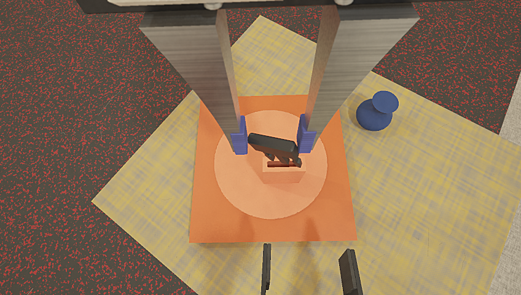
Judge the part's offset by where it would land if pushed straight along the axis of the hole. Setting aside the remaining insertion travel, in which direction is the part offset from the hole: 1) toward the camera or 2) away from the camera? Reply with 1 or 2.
1
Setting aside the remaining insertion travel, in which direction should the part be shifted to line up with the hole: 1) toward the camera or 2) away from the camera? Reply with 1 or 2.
2
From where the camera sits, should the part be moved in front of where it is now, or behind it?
behind
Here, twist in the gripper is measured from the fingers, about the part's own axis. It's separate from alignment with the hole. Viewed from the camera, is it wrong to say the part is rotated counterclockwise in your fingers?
Yes
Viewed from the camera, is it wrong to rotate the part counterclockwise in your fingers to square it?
No
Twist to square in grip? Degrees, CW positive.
-21°
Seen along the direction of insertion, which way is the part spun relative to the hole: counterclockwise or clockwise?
It's spun clockwise.
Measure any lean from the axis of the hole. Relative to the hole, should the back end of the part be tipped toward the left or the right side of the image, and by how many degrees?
Toward the right side, 18 degrees
